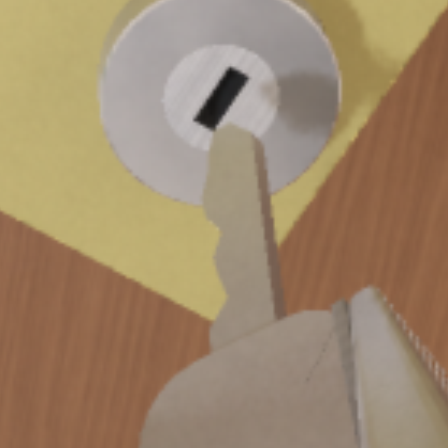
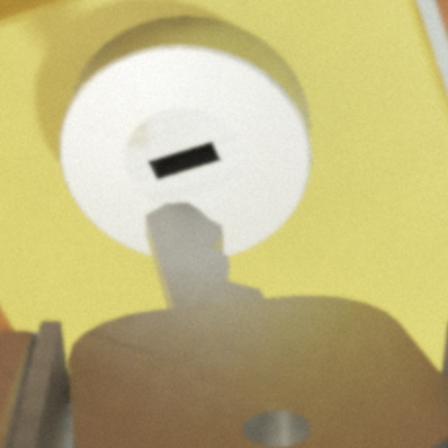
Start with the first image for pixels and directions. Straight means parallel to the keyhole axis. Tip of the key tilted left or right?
Right
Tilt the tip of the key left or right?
Left
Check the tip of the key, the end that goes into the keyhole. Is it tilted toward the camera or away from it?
Toward the camera
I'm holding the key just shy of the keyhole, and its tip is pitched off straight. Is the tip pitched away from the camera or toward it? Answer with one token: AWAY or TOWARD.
TOWARD
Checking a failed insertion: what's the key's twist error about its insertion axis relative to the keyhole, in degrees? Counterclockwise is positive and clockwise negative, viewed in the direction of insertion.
-20°
